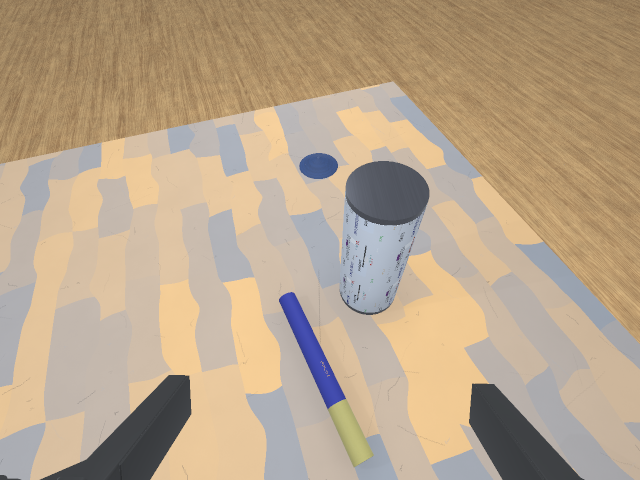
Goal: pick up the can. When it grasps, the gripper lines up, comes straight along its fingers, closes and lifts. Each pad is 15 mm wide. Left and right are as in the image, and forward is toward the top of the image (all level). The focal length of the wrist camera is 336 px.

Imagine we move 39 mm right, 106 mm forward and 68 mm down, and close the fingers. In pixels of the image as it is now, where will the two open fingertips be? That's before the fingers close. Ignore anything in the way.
(311, 253) and (451, 255)

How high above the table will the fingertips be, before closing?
92 mm

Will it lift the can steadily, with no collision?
No.

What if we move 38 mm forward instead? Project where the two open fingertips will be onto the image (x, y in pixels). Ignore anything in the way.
(211, 297) and (445, 302)

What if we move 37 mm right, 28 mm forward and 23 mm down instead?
(303, 338) and (520, 344)

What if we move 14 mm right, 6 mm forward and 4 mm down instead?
(235, 380) and (501, 388)

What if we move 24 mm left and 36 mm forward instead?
(153, 302) and (387, 307)
